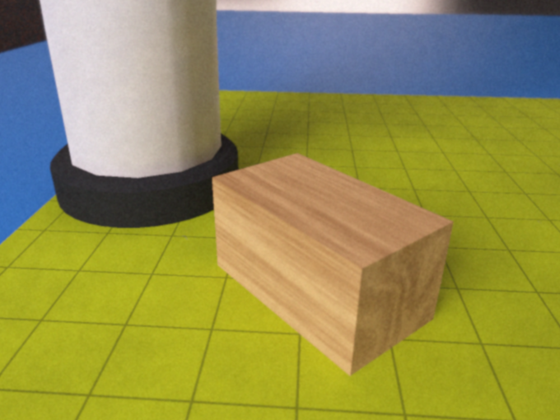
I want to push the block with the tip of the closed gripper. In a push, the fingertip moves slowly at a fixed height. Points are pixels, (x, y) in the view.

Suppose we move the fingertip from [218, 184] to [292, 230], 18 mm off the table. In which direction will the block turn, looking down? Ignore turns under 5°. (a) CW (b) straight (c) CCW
b
